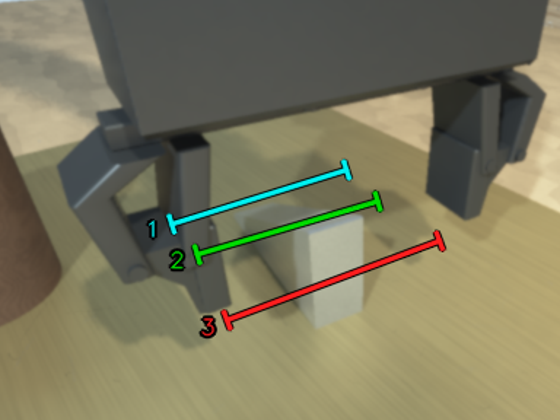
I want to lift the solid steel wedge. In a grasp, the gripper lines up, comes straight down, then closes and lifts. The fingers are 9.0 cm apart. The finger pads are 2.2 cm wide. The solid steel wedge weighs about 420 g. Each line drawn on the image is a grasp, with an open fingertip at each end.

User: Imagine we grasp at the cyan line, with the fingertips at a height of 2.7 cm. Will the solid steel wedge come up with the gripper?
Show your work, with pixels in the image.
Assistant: Open fingertips: (171, 224) and (346, 169)
Way in: clear.
Between the pads: nothing. They close 0.4 cm short of it.
Answer: No.
